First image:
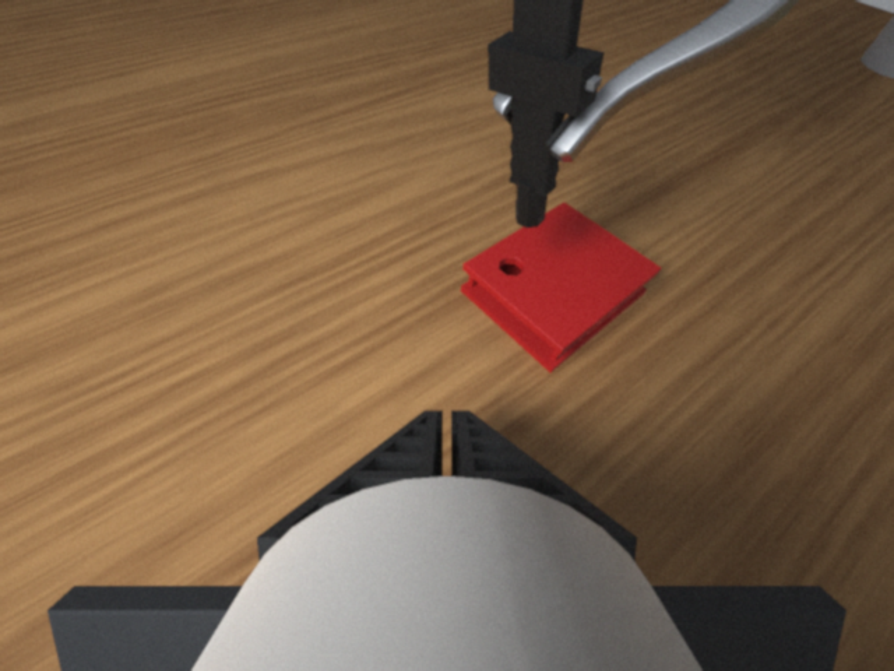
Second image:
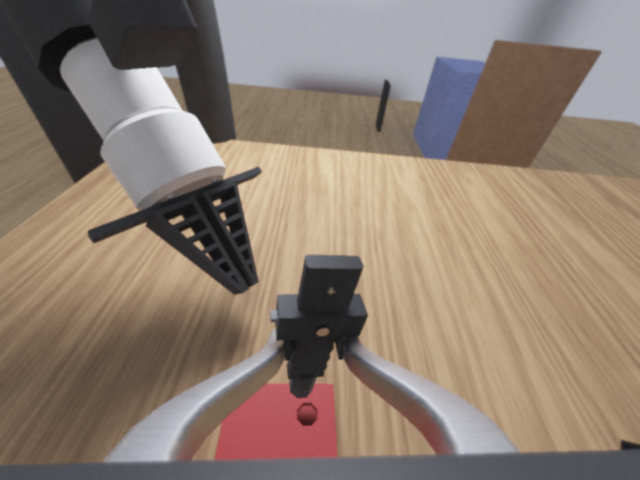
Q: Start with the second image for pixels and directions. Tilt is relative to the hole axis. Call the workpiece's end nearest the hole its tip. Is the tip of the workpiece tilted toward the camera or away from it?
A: toward
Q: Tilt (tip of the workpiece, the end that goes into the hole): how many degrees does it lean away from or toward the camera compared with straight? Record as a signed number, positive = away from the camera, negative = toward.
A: -6°
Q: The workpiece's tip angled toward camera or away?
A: toward
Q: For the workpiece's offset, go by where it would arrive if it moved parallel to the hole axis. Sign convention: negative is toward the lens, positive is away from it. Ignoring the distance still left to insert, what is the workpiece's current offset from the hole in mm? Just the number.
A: 2.0
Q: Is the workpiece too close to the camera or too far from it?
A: Too far
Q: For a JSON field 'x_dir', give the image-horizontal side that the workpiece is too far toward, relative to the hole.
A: left
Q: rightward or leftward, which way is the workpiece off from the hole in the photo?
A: leftward
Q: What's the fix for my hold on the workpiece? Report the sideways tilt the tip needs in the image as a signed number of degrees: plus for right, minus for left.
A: 5°
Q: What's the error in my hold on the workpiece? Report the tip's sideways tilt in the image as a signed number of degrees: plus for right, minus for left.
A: -5°
